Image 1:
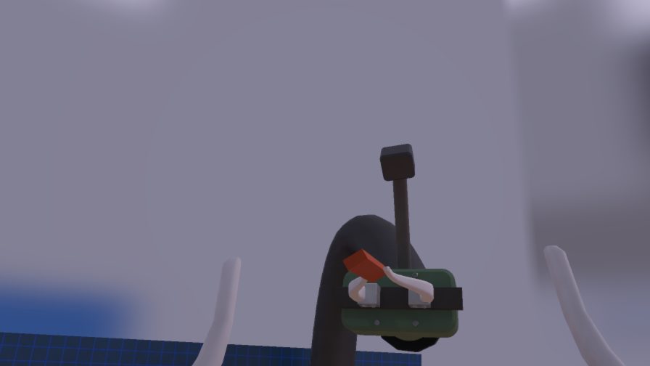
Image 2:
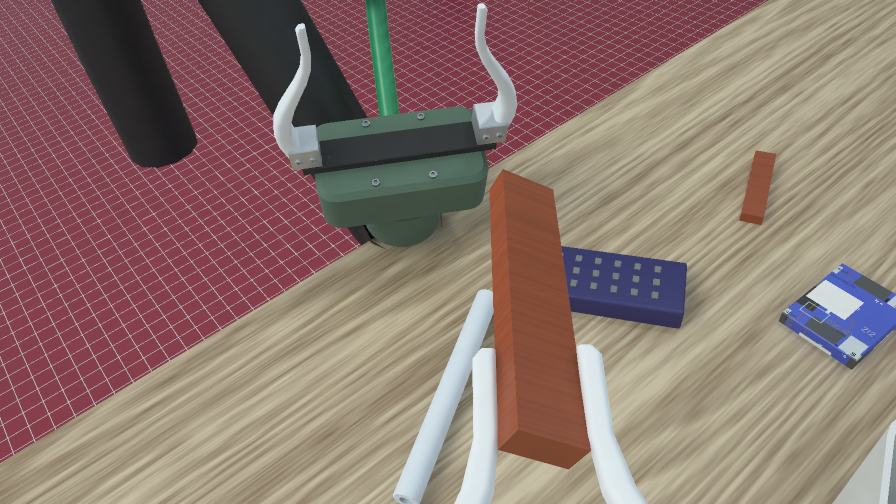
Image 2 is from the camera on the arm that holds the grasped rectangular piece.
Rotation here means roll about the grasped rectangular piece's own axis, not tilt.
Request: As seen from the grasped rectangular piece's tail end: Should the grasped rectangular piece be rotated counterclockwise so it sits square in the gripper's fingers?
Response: Yes
